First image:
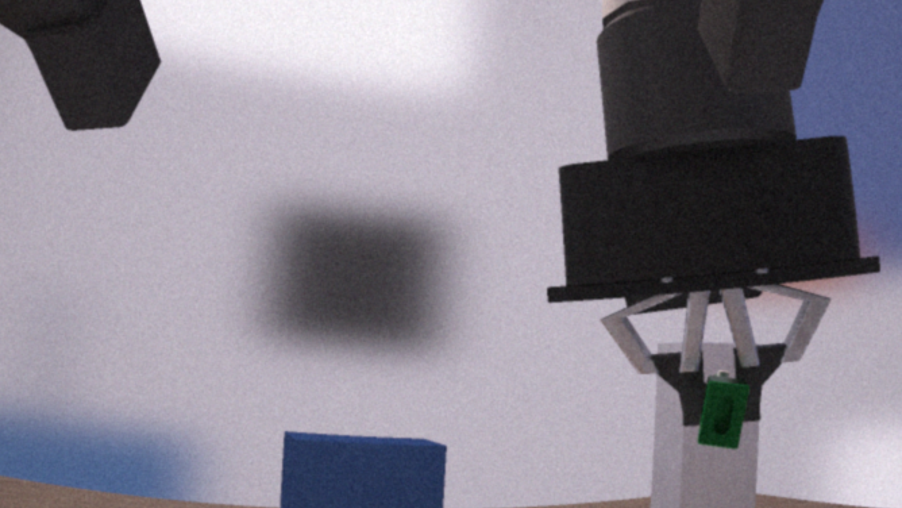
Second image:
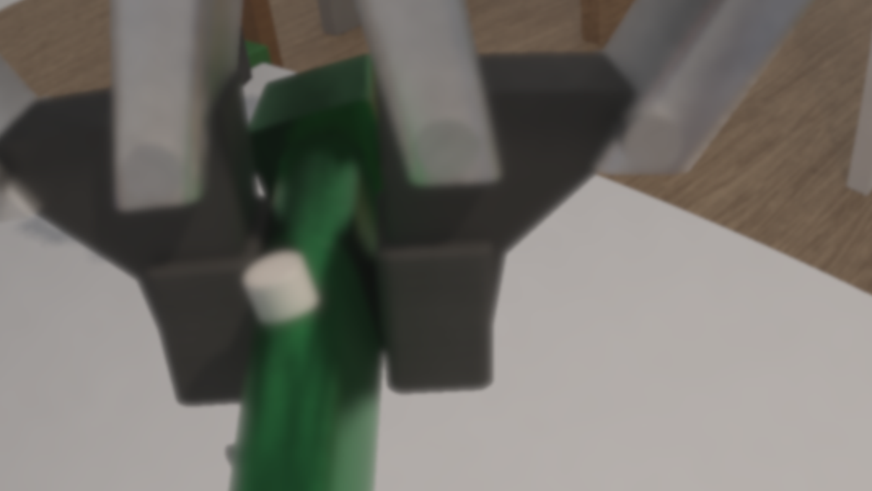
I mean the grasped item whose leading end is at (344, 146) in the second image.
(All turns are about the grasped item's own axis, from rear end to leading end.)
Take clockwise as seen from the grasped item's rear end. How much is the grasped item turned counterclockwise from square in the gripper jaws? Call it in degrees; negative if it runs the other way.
12

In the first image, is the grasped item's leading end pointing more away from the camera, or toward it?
toward

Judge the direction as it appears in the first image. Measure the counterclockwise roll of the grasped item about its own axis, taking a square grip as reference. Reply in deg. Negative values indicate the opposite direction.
-12

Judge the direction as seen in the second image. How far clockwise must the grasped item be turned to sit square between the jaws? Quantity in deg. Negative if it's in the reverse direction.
12
